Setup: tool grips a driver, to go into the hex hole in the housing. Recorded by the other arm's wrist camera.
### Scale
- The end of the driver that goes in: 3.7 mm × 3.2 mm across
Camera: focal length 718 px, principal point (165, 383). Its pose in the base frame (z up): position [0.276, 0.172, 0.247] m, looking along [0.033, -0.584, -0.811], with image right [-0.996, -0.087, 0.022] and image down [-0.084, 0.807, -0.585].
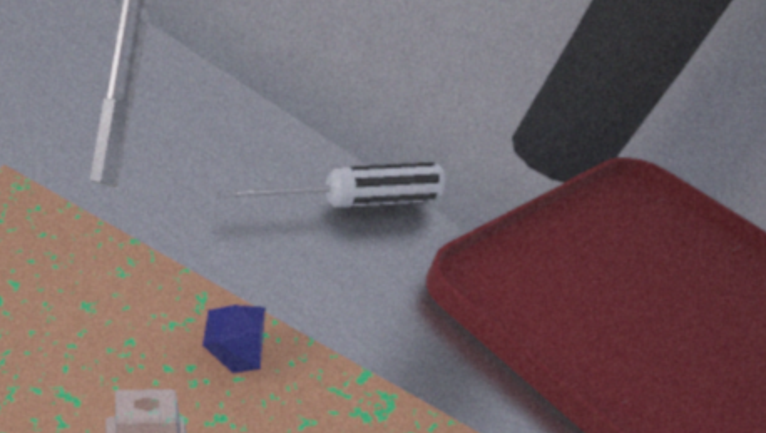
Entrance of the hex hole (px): (146, 403)
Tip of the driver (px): (103, 184)
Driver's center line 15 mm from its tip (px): (125, 60)
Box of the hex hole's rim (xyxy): [133, 397, 160, 410]
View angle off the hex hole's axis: 61°
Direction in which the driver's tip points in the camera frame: [-0.20, 0.96, 0.21]
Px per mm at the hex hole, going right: 7.0
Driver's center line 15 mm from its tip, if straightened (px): (100, 54)
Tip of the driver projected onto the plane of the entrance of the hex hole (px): (109, 394)
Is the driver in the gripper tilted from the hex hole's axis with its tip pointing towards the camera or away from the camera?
Towards
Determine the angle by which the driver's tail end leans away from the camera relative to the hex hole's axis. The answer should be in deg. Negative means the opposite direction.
14
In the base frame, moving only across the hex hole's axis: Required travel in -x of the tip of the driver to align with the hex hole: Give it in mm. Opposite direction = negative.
6
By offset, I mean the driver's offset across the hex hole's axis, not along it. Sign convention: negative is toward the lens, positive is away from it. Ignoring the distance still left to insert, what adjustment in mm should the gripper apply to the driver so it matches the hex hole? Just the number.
-3
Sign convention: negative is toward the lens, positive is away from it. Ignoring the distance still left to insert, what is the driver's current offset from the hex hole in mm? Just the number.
3
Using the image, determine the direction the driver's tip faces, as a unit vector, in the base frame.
[0.12, 0.67, -0.74]
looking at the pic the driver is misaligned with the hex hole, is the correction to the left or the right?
to the right
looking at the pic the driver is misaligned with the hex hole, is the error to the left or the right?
to the left
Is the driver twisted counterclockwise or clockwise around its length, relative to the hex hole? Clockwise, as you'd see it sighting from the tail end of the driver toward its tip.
Clockwise
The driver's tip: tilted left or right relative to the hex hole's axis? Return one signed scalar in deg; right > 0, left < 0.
-11
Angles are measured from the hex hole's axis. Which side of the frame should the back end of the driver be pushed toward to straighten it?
Left
